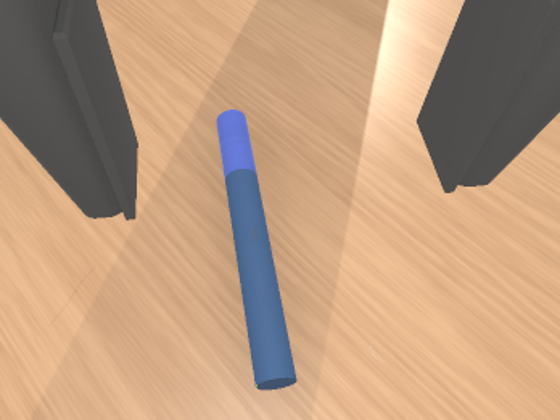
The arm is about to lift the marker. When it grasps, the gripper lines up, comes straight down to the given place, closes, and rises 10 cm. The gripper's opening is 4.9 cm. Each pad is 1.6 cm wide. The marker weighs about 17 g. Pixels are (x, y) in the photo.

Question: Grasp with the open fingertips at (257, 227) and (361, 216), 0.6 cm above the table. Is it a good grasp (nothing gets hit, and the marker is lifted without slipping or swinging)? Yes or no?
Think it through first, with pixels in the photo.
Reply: Way in: a finger hits the marker at (251, 229).
Answer: No
